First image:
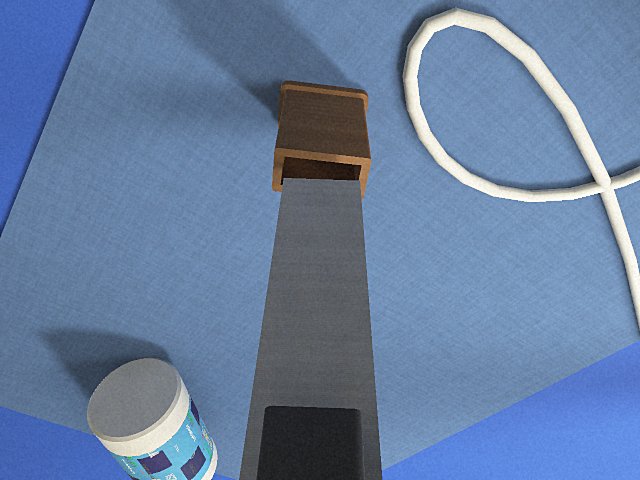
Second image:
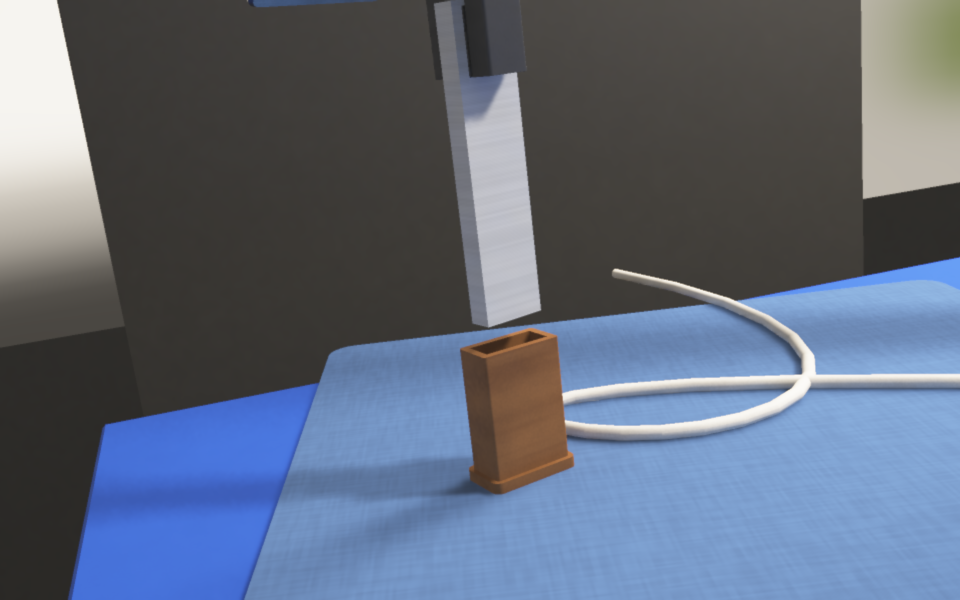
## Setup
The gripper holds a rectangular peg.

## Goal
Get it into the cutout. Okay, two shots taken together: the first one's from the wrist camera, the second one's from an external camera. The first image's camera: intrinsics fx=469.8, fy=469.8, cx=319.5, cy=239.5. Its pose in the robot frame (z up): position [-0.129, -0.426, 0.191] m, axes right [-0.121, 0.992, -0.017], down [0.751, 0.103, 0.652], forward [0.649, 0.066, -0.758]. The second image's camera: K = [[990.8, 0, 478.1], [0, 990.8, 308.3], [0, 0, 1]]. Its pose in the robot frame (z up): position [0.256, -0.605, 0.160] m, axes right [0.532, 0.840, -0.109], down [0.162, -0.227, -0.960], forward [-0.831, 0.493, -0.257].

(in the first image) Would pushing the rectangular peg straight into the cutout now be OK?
Not yet. Roll the rectangular peg 5.3° clockwise, as seen from its tail end. Then slide it straight in.
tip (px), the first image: [321, 191]
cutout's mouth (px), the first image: [320, 175]
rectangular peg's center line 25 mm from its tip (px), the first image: [319, 240]
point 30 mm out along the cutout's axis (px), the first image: [318, 230]
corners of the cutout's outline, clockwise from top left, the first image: [282, 156], [361, 165], [355, 193], [280, 184]
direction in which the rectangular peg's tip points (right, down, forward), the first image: [0.02, -0.65, 0.76]
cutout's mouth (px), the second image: [508, 342]
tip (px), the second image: [507, 316]
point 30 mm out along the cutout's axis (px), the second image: [500, 263]
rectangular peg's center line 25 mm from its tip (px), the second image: [499, 250]
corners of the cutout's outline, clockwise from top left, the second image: [469, 348], [529, 330], [547, 336], [486, 354]
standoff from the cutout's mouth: 9.8 mm
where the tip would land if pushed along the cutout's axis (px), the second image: [509, 341]
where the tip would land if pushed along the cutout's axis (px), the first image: [321, 175]
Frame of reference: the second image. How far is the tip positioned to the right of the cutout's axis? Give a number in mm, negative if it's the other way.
+0.4
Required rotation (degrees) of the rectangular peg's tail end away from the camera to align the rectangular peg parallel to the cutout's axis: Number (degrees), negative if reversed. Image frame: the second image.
+0.2
